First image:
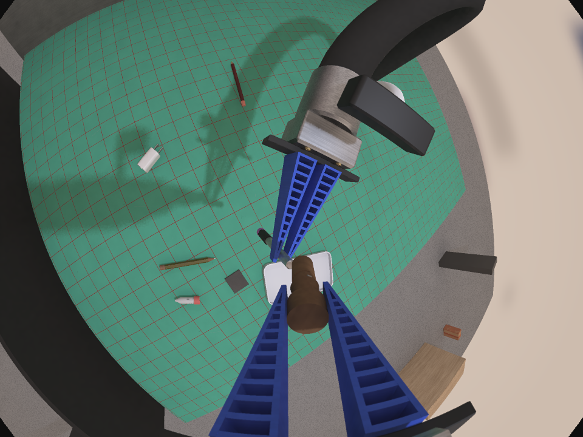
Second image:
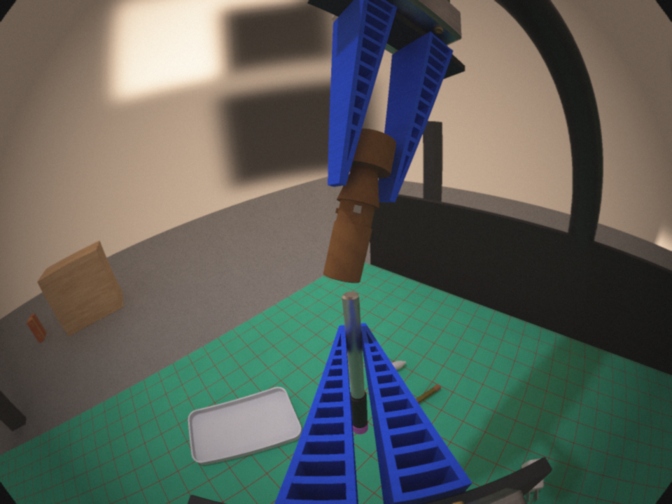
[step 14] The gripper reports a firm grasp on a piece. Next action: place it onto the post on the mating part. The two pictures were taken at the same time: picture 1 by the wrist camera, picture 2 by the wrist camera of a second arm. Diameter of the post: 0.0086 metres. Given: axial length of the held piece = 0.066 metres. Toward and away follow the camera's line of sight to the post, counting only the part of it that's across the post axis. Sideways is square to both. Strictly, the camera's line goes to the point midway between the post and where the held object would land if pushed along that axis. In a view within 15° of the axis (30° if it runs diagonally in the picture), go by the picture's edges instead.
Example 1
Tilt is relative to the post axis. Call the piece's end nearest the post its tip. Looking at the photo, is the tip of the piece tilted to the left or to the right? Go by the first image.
To the right.
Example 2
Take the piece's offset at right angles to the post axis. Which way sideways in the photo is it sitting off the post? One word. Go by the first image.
right
